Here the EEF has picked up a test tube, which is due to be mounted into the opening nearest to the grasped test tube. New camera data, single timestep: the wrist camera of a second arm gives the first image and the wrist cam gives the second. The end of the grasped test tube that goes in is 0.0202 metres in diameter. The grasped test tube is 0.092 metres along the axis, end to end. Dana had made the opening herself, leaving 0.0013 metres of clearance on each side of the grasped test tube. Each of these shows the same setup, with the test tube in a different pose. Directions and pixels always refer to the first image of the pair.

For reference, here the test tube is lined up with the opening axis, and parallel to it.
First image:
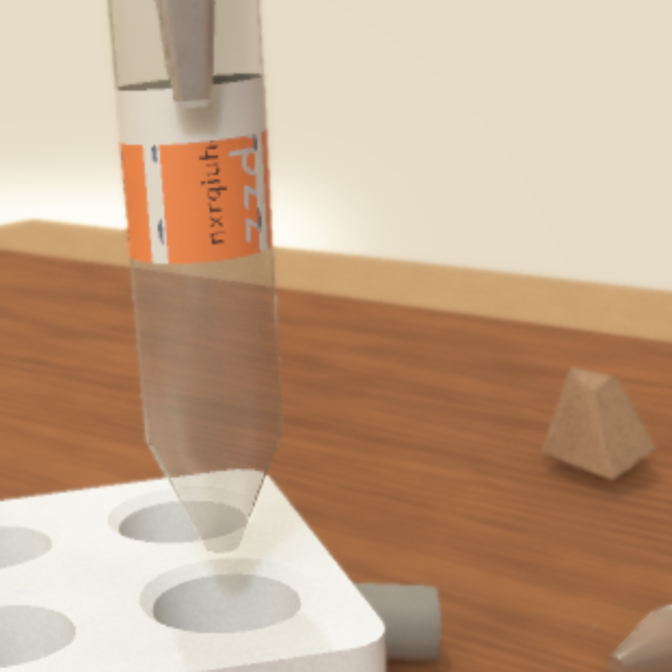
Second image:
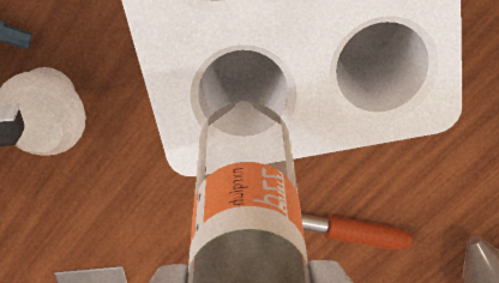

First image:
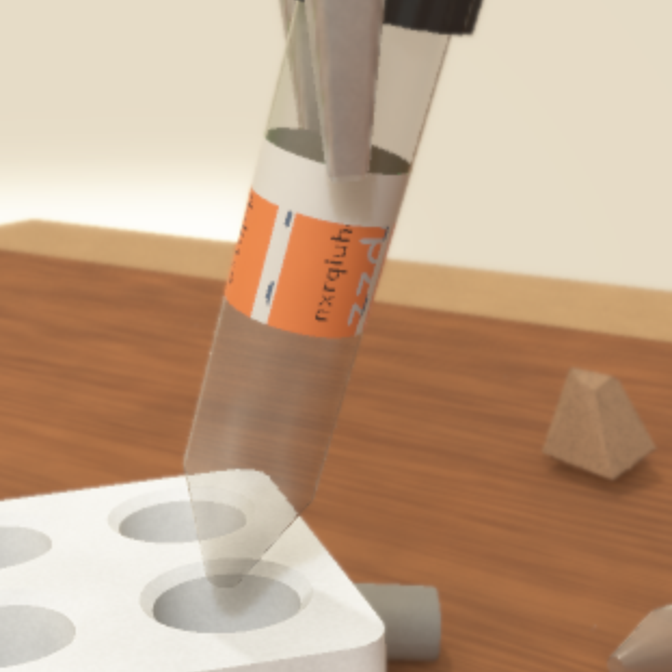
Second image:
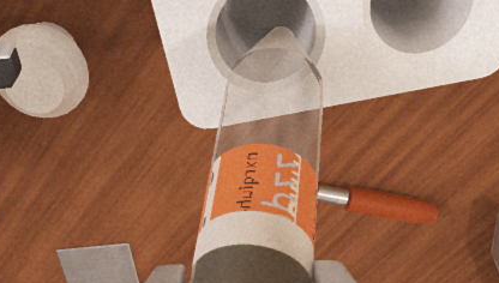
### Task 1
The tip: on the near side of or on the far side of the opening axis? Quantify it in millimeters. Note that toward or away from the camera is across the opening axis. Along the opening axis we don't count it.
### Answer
Far side, 3.4 mm
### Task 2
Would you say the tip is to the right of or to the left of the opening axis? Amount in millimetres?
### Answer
Left, 0.4 mm

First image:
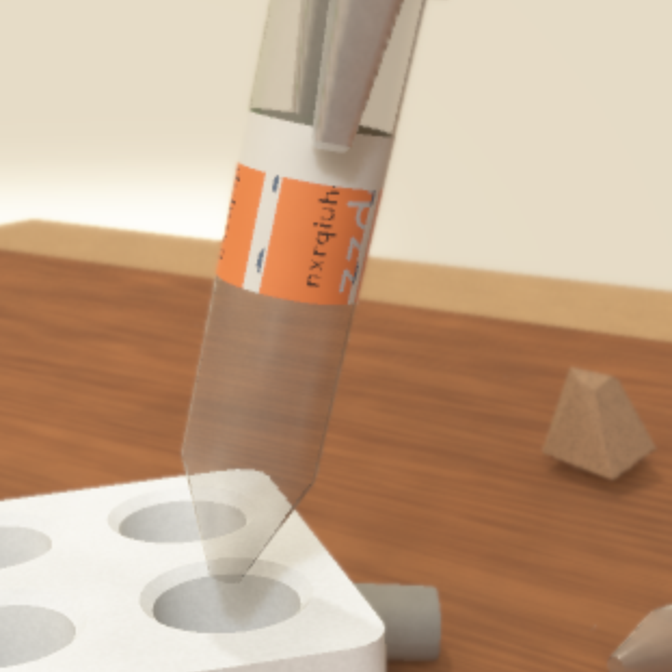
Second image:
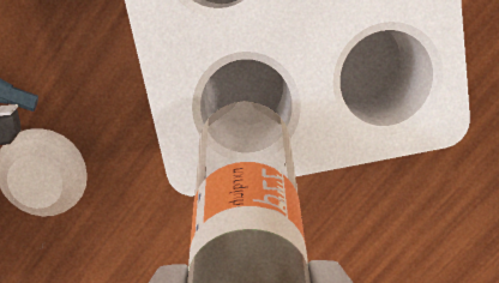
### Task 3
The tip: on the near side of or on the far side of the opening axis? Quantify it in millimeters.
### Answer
Near side, 0.6 mm
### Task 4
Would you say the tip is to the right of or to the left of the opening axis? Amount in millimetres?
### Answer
Right, 0.1 mm

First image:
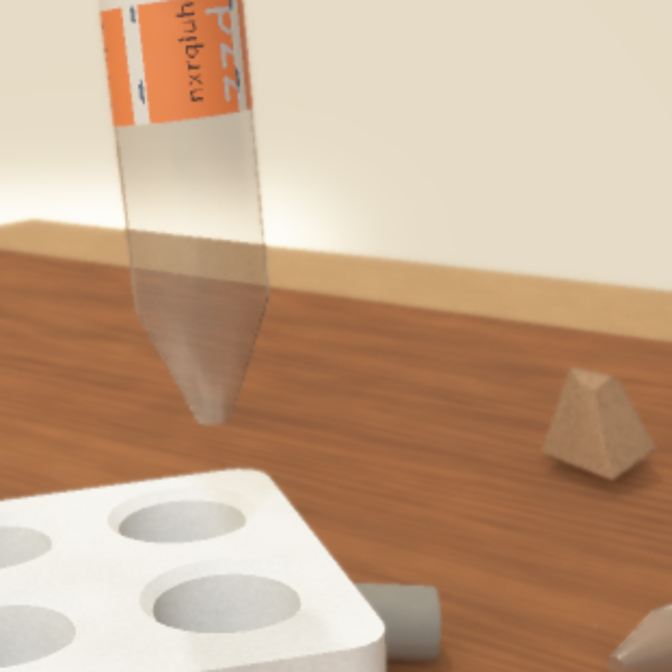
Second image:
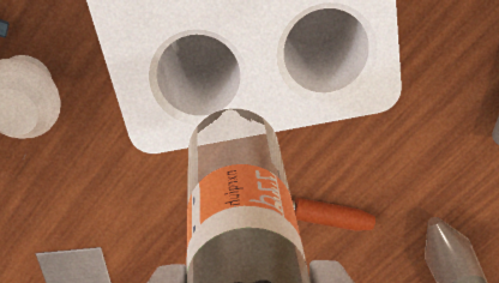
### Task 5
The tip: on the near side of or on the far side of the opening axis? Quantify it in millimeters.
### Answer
Far side, 8.6 mm

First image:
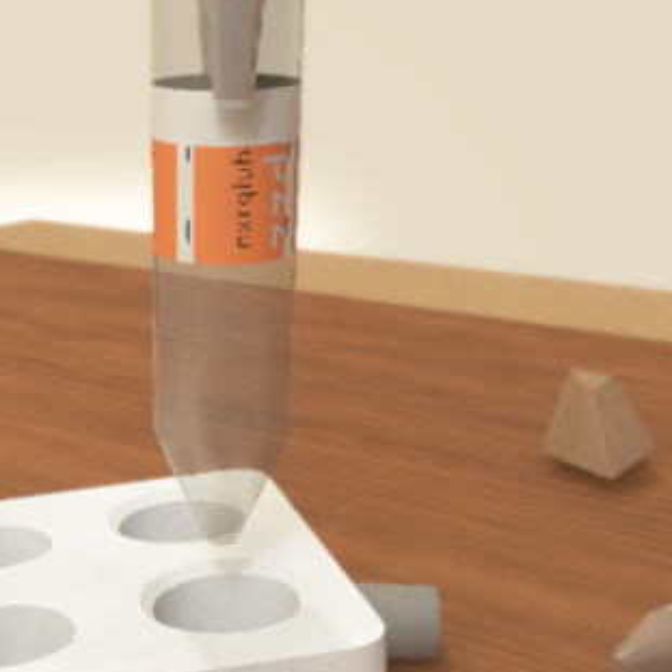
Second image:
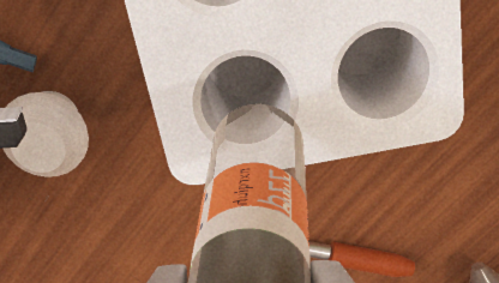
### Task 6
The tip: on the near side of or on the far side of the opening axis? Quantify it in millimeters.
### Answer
Far side, 3.4 mm
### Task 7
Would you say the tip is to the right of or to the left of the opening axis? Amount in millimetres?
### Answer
Left, 0.1 mm
